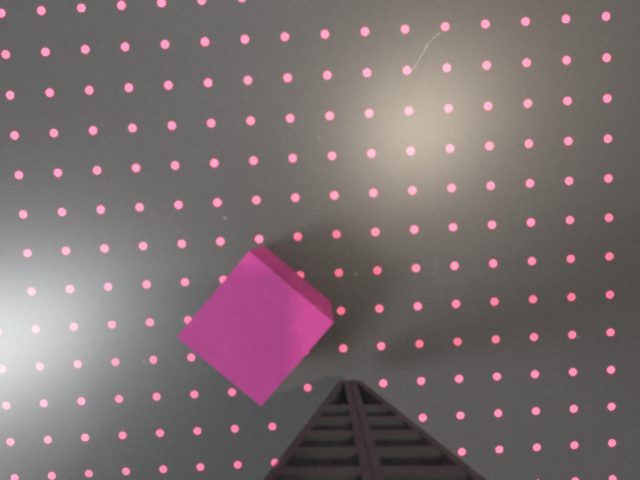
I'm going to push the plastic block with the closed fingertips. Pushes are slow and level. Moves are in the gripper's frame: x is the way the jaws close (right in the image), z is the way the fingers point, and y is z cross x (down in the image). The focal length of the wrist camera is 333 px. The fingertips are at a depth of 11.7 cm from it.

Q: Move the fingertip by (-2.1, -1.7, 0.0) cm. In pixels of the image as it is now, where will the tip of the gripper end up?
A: (290, 342)

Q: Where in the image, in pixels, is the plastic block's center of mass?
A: (262, 317)

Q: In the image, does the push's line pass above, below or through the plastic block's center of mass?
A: Through it

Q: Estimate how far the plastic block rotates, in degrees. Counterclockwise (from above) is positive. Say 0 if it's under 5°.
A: 0
